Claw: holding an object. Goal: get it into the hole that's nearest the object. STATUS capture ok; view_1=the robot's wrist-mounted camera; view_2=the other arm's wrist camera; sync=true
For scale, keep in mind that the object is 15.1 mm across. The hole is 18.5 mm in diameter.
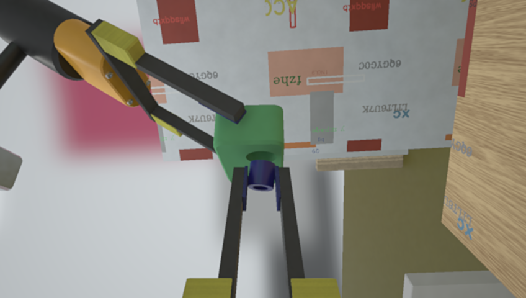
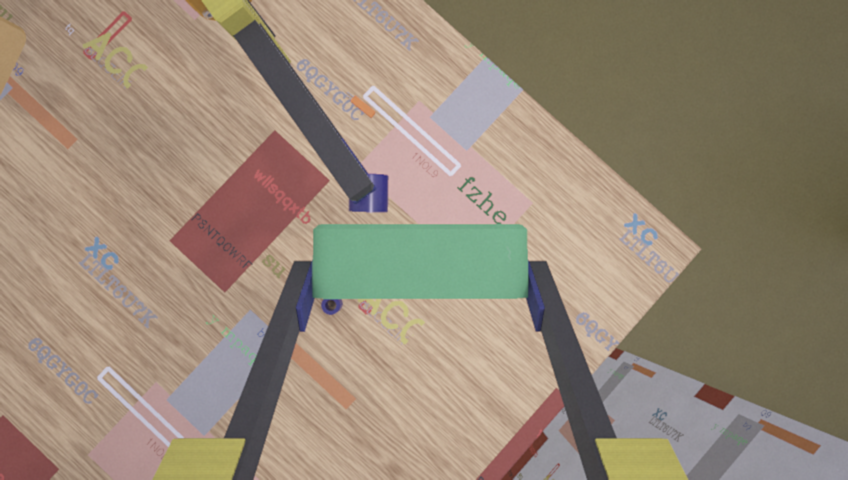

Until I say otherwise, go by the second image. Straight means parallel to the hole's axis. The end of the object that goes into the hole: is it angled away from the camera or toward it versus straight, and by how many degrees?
Away from the camera, 6°
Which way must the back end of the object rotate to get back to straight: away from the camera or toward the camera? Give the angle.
Away from the camera, 6°
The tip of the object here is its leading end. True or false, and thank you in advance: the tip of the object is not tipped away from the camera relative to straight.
False
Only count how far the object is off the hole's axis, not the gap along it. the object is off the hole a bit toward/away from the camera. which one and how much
away, 1.5 mm
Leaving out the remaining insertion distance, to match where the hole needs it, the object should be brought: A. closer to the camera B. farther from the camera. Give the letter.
A
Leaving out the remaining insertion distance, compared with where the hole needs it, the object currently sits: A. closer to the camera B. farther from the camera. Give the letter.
B
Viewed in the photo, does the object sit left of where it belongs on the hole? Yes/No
Yes
